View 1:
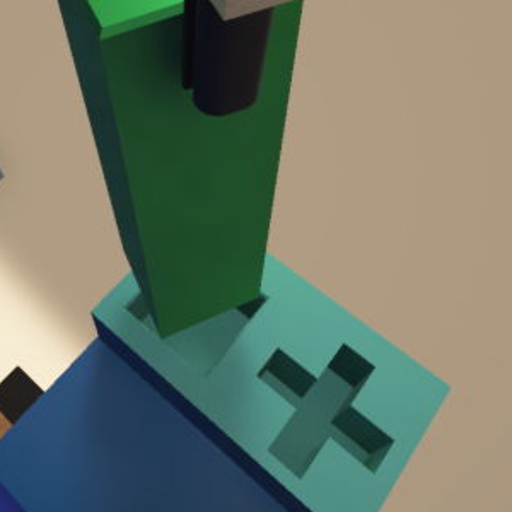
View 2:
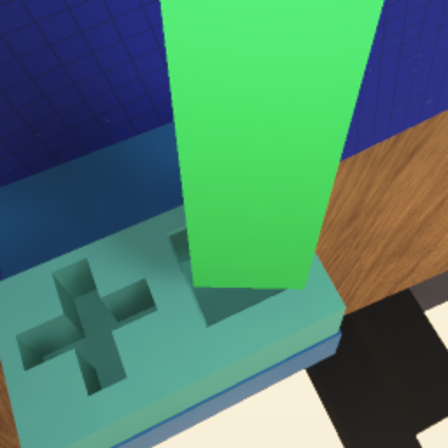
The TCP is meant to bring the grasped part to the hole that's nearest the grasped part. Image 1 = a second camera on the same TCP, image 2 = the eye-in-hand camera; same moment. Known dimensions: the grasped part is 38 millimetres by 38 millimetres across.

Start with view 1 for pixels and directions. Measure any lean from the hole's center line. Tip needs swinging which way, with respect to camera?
Away from the camera.
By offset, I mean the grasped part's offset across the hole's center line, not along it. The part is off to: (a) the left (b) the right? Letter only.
a
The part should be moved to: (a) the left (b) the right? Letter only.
b
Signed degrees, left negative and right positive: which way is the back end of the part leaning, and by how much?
-4°
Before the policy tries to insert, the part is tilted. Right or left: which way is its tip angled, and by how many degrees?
Right, 4 degrees
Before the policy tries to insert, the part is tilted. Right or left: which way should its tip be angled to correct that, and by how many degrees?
Left, 4 degrees
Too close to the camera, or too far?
Too far.
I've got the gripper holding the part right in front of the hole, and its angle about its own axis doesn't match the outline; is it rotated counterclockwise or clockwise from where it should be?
It's rotated 26° clockwise from where it should be.
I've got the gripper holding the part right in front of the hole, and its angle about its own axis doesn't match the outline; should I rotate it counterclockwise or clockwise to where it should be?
Rotate it 26° counterclockwise.
